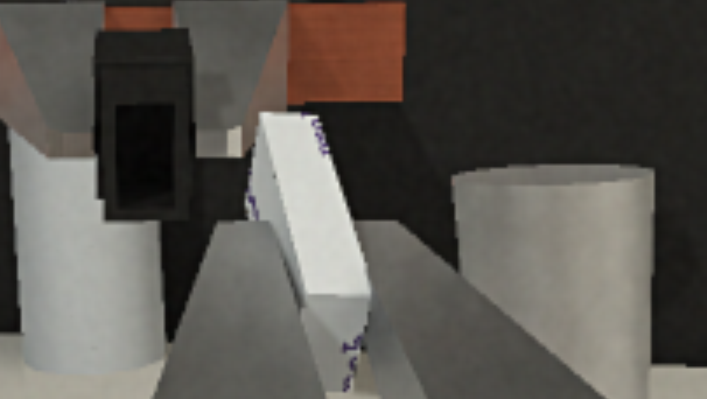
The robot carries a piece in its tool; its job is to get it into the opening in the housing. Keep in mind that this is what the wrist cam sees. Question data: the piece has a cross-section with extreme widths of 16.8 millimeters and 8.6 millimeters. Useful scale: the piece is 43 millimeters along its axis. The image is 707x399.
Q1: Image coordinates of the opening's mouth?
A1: (145, 157)
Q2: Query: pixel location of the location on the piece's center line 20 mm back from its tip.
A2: (300, 236)
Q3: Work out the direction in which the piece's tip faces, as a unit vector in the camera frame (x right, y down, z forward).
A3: [-0.01, -0.55, 0.84]
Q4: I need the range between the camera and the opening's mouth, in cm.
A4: 21.0 cm
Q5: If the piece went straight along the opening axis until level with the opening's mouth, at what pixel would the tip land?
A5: (276, 148)
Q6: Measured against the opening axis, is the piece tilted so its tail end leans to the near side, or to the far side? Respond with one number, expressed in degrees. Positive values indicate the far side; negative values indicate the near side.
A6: 14
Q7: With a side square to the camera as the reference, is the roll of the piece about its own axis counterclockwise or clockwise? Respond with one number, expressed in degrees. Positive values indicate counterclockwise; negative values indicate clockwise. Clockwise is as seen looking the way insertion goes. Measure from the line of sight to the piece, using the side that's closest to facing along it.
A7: -21
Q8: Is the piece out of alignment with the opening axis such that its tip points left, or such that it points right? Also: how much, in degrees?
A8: 0 degrees
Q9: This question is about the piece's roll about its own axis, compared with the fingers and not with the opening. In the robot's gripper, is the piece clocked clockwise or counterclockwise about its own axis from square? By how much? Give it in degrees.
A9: 6 degrees clockwise
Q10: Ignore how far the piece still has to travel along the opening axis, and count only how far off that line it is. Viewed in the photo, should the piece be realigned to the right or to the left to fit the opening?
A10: Left
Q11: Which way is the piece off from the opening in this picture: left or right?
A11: right
